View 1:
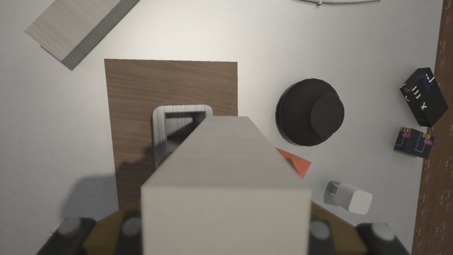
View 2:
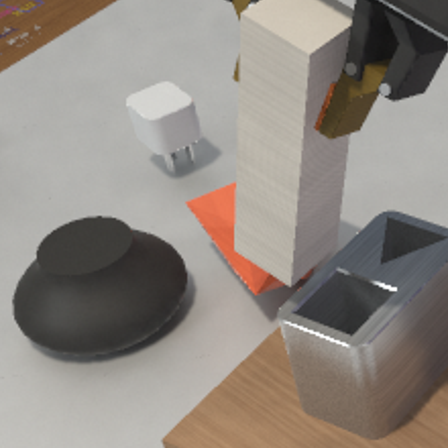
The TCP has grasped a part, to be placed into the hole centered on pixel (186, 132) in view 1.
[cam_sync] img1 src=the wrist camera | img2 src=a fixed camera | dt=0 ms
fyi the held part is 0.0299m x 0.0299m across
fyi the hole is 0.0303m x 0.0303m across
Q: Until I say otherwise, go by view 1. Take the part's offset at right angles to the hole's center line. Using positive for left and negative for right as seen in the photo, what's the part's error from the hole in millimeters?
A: -28.7 mm
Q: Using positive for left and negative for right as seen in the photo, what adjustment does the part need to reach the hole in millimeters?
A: +28.7 mm
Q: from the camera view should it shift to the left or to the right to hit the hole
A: to the left
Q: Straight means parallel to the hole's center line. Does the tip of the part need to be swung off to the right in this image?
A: No.
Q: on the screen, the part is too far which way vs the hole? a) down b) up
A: a
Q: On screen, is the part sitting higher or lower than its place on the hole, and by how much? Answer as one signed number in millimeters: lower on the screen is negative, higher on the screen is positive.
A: -1.5 mm
